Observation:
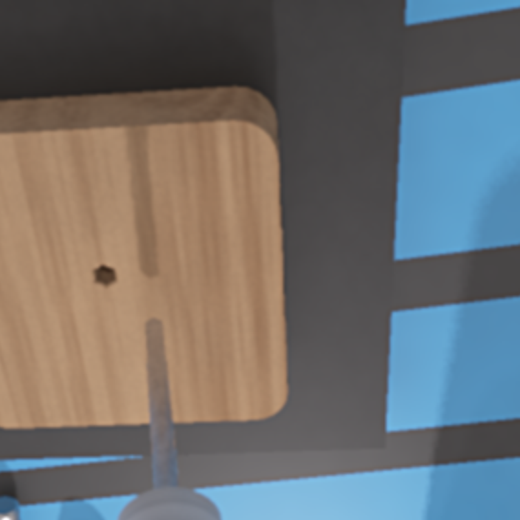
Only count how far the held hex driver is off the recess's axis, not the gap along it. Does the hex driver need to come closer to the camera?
Yes.

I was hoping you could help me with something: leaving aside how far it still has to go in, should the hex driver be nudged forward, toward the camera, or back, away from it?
forward

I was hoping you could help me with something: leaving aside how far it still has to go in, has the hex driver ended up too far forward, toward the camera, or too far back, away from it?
back

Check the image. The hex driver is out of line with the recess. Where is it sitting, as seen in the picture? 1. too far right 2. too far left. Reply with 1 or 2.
1

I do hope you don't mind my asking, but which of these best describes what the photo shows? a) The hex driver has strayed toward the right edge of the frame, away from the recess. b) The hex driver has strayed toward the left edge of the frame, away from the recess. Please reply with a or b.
a

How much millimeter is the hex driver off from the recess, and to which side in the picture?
8.7 mm to the right

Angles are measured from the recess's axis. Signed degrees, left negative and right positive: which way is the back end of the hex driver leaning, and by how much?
+7.1°

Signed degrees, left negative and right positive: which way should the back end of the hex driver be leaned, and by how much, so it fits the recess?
-7.1°

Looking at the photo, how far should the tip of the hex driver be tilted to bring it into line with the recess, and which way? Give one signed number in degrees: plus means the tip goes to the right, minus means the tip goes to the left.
7.1°

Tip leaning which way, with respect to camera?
Away from the camera.
